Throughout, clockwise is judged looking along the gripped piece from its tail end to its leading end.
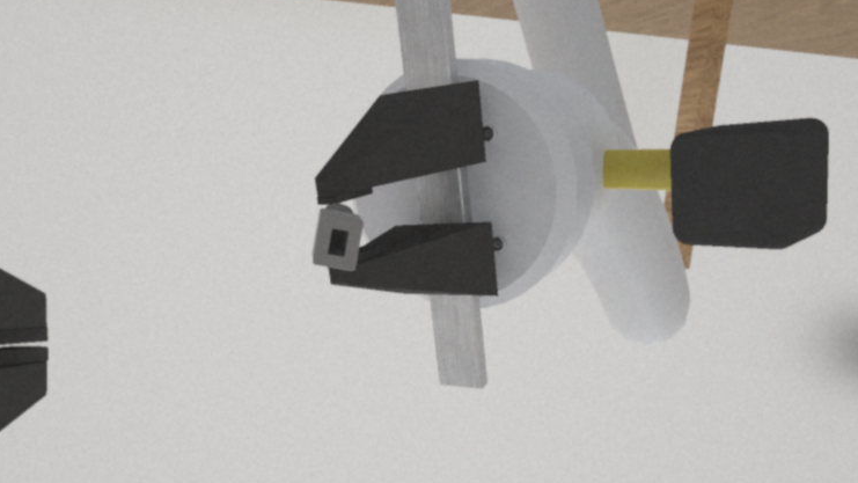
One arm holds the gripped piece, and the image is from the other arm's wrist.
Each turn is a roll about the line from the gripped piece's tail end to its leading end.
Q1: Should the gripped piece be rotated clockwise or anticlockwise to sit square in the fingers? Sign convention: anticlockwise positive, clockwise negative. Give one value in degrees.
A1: -18

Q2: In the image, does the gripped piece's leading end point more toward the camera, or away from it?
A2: toward

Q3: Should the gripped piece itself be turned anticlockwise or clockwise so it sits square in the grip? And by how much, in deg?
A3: clockwise, 18°
